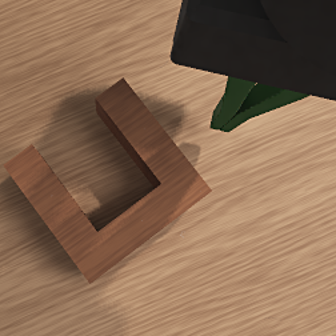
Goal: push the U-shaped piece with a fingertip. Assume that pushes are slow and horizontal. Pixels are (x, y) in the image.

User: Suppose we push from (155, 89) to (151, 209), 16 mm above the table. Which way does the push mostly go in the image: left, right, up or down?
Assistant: down

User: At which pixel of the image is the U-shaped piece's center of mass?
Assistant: (113, 190)

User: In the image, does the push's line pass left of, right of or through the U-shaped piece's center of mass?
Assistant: Right of it

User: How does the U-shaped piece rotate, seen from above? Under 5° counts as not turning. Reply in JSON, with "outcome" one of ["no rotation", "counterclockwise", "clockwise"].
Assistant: {"outcome": "clockwise"}
